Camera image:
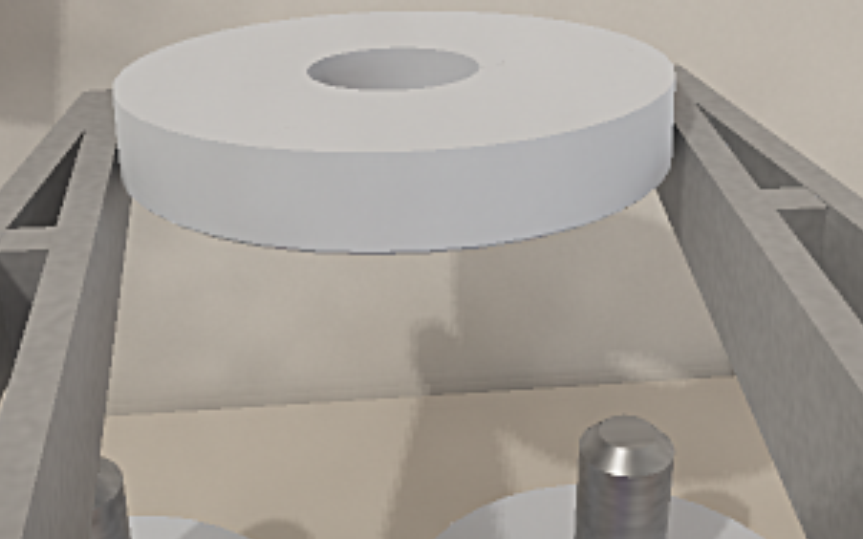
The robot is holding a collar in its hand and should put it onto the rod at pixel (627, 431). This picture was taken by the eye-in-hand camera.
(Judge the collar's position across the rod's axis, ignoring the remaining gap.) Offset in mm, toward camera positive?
4.4 mm
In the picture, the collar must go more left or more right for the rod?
More right
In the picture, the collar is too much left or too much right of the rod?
Too much left
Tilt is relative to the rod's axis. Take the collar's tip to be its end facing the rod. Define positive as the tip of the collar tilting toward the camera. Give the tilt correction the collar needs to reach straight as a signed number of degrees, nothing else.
-6
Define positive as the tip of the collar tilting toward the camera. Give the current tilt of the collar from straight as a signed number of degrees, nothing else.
6
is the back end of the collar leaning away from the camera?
yes
